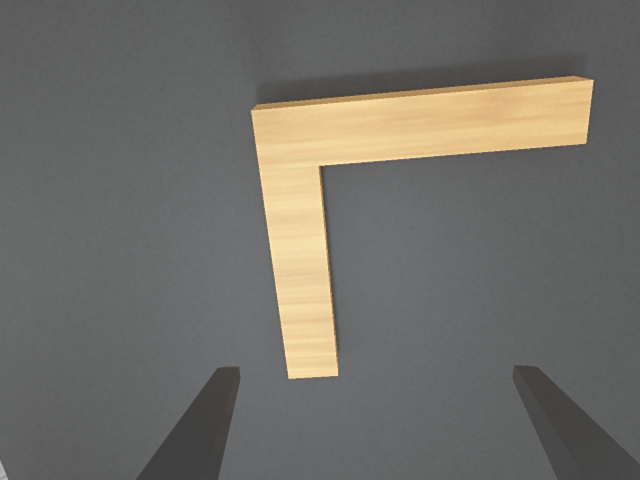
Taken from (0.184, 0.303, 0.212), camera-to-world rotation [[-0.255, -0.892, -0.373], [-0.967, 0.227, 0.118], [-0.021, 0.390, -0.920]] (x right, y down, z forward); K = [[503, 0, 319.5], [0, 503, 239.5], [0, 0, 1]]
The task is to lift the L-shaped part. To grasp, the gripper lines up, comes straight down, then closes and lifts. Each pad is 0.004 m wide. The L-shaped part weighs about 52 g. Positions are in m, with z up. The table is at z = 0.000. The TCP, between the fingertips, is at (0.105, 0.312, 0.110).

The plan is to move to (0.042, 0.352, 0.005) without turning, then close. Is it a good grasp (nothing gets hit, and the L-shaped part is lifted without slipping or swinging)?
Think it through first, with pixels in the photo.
Open fingertips: (239, 356) and (374, 355)
Their height above the table: 0.005 m
Way in: clear.
The fingers overlap it by 0.011 m from their tips.
Width at the pads: 0.023 m
Once gripped, the pads press on it head-on.
Weight: about 52 g
Center of mass: (362, 195), 0.087 m horizontally from the middle of where it's gripped
The pads can hold that.
Answer: Yes.

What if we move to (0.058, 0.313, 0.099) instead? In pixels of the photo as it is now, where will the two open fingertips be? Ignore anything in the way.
(290, 472) and (513, 473)

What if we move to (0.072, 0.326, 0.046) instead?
(260, 343) and (432, 342)

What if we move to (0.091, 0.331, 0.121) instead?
(176, 462) and (453, 463)

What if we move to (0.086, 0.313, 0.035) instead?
(285, 291) and (453, 289)

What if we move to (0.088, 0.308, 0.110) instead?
(277, 422) and (538, 421)

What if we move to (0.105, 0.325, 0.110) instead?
(191, 384) and (460, 384)

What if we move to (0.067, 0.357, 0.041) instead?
(193, 363) and (356, 362)
